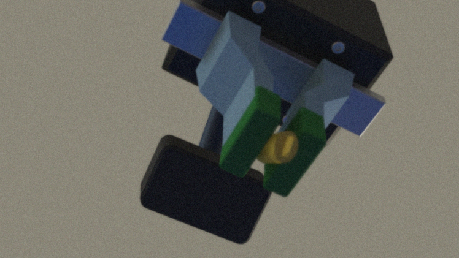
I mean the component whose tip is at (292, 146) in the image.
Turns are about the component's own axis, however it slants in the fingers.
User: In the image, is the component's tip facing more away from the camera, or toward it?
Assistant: toward
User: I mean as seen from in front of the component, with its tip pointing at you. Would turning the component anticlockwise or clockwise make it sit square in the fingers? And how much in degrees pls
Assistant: clockwise, 5°
